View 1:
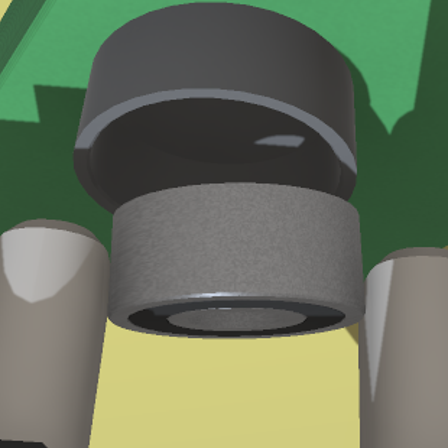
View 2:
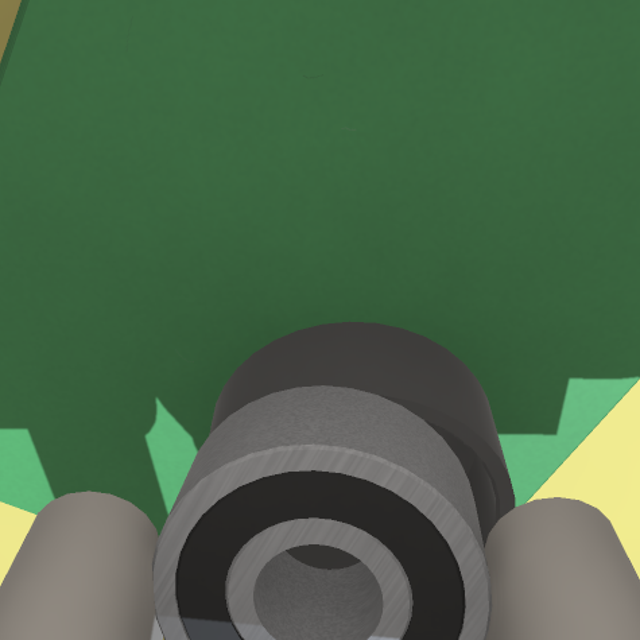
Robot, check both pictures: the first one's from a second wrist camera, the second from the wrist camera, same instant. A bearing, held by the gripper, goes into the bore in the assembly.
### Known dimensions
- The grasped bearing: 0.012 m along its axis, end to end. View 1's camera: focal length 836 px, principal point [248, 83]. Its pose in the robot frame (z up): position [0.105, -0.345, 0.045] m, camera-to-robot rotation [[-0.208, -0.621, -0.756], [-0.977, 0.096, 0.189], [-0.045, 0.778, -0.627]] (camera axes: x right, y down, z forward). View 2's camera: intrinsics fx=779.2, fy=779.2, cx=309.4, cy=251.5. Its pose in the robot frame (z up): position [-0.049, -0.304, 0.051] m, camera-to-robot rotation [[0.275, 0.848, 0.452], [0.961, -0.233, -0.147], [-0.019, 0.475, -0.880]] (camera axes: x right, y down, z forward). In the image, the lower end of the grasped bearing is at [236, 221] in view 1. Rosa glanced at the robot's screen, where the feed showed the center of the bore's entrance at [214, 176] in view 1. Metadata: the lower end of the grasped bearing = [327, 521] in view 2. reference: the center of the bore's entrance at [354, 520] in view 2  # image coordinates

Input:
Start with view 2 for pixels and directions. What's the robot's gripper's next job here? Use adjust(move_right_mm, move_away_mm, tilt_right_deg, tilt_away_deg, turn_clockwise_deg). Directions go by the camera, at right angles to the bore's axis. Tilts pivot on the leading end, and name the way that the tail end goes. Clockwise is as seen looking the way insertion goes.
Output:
adjust(3.0, 4.2, 4, 14, 0)
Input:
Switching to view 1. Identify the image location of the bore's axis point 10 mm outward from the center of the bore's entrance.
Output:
[209, 247]
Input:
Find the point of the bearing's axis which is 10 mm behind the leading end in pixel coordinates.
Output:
[236, 300]
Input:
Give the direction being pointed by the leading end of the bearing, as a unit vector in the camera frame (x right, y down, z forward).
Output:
[-0.01, -0.91, 0.42]
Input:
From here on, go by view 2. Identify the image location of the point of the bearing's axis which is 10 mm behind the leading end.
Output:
[319, 584]
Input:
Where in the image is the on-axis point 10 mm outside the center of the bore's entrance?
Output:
[358, 596]
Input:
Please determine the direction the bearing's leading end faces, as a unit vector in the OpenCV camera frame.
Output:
[0.09, -0.25, 0.96]
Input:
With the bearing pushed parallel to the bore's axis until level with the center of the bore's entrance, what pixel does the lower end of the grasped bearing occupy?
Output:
[327, 493]
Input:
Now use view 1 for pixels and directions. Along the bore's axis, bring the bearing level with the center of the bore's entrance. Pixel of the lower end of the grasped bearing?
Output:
[237, 194]
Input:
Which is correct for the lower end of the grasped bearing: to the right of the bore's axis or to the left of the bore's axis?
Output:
right
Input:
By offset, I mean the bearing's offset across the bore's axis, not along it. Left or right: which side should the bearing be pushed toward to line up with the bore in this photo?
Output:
left
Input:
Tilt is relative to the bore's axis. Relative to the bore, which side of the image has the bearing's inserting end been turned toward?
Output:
Left
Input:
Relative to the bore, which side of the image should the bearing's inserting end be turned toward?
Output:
Right
